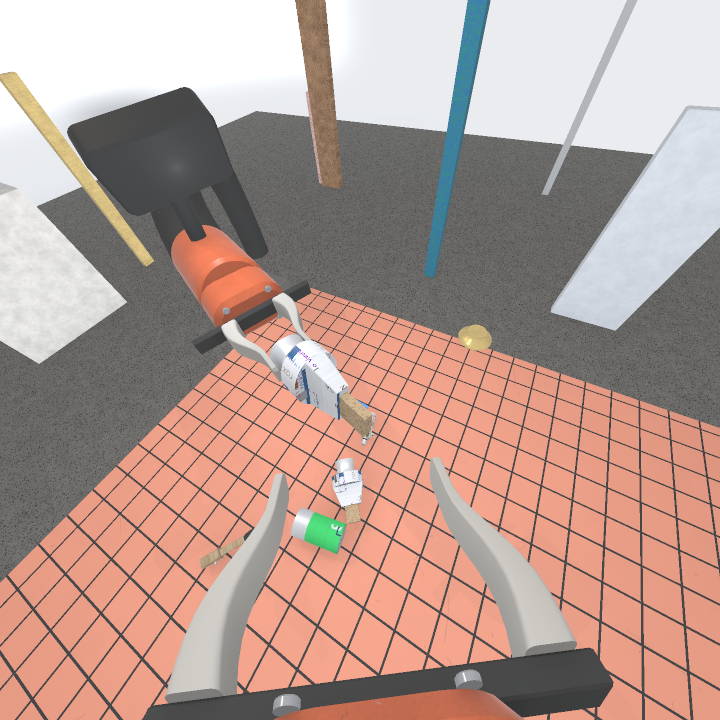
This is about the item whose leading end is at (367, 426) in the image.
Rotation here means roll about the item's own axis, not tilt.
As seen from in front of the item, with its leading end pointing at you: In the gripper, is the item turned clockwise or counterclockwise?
Clockwise
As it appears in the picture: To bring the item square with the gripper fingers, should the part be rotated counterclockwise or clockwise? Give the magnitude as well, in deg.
Counterclockwise, 11°
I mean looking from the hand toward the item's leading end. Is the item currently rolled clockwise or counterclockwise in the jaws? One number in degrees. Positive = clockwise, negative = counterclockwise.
-11
